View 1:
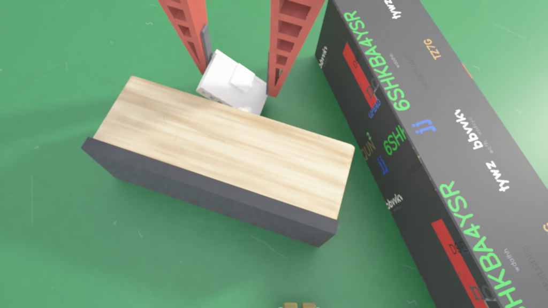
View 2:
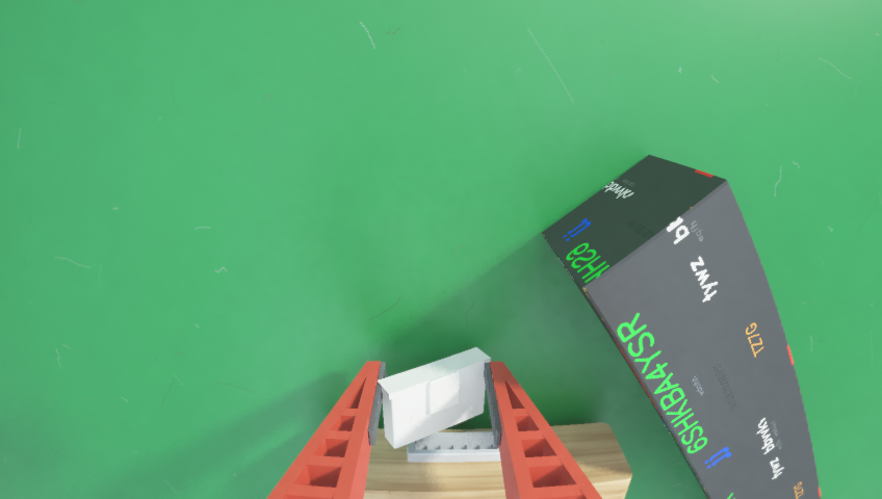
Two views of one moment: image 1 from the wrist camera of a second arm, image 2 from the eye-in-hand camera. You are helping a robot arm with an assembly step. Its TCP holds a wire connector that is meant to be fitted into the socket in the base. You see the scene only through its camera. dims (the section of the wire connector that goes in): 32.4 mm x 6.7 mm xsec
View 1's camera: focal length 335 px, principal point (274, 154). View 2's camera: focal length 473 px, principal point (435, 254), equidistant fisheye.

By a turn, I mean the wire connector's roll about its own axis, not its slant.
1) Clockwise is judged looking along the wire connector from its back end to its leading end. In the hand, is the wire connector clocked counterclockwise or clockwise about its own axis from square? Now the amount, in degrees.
counterclockwise, 32 degrees
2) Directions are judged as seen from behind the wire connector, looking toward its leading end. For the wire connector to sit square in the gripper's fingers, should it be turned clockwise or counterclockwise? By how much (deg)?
clockwise, 32 degrees
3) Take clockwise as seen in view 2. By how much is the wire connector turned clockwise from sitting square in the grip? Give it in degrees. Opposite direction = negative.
-32
